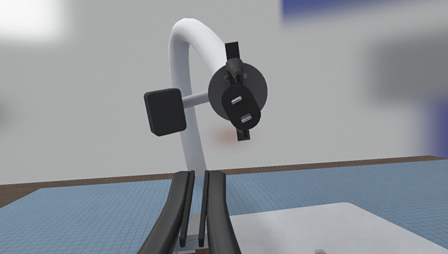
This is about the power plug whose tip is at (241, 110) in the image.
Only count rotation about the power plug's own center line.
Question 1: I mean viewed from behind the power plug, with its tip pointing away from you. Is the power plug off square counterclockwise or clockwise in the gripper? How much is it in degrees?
Clockwise, 20°
